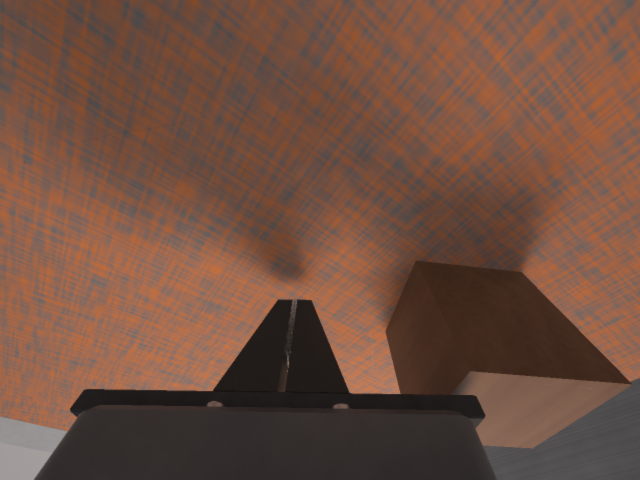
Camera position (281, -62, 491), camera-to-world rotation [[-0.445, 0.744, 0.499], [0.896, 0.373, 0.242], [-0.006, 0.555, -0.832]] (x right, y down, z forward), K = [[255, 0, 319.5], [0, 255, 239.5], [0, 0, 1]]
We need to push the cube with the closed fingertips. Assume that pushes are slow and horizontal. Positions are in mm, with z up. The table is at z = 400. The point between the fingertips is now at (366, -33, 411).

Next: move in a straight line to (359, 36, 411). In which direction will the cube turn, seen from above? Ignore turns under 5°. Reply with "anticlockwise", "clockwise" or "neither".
anticlockwise

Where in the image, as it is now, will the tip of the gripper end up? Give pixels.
(426, 338)

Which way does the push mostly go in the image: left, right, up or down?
right

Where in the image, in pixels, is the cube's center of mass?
(471, 349)

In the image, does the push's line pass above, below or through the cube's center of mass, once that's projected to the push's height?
Below it

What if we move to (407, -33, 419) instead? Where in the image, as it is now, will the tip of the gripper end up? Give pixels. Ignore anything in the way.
(262, 367)

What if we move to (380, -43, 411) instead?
(265, 316)
